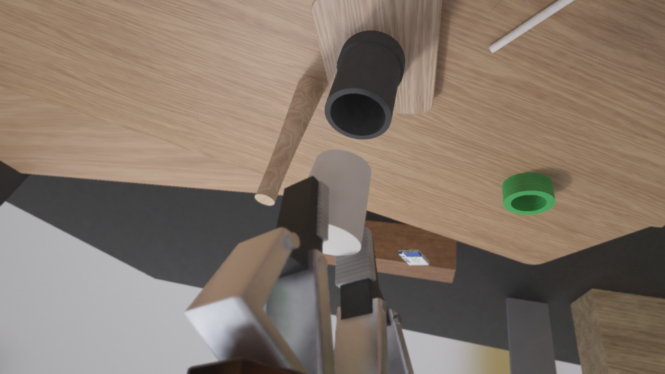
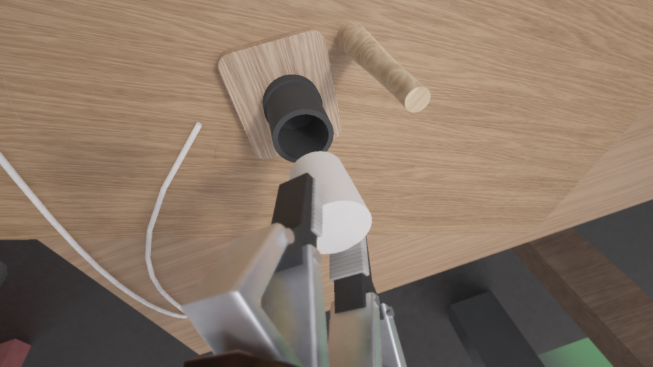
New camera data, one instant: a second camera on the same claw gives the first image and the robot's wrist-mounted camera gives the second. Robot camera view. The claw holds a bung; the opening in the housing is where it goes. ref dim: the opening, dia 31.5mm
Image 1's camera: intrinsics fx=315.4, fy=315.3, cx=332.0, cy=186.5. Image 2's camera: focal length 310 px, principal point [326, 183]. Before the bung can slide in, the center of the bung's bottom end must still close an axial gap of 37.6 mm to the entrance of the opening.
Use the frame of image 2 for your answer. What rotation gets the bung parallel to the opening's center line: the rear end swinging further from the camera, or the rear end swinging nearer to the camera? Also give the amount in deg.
0.0 degrees
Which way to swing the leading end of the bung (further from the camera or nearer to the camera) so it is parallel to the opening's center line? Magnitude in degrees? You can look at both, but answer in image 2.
0.0 degrees
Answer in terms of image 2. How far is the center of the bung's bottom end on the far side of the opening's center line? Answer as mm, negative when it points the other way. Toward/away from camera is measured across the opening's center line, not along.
0
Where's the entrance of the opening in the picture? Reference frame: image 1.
[357, 116]
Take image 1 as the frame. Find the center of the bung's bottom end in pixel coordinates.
[342, 168]
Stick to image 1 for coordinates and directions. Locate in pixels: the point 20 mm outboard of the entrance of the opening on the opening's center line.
[350, 142]
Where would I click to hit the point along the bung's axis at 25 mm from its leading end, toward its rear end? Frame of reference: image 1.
[331, 211]
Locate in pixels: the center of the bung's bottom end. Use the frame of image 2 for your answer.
[316, 174]
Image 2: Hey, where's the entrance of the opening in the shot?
[303, 137]
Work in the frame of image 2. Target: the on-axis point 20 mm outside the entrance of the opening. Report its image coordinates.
[309, 155]
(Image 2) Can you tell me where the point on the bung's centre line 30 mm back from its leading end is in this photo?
[330, 214]
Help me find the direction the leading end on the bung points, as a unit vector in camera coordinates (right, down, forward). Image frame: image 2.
[-0.23, -0.62, 0.75]
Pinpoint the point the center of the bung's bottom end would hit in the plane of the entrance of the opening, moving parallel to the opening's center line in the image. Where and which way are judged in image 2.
[304, 137]
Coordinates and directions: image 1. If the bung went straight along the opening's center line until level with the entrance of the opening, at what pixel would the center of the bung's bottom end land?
[357, 116]
